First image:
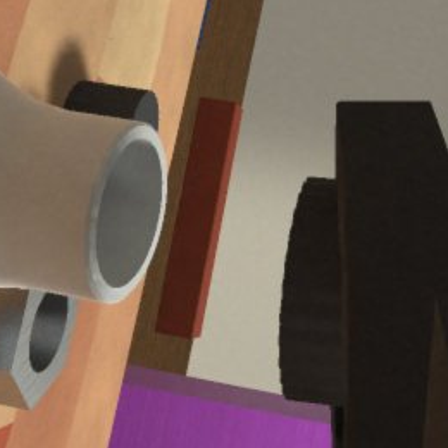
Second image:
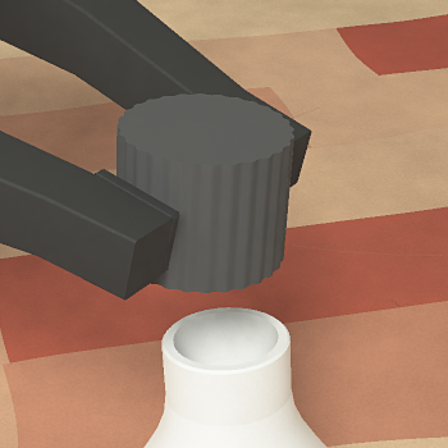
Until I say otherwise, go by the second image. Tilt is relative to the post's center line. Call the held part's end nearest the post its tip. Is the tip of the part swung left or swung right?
It's swung left.
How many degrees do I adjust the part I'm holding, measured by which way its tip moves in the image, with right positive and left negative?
5°
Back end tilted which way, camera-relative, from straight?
Toward the camera.
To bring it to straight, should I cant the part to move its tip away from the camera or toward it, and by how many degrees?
Tip toward the camera, 3°
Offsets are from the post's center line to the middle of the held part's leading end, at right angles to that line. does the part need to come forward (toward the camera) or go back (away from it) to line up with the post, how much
back, 8 mm
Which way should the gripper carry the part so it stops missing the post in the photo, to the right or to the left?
It should carry it to the right.
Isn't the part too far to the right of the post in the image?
No
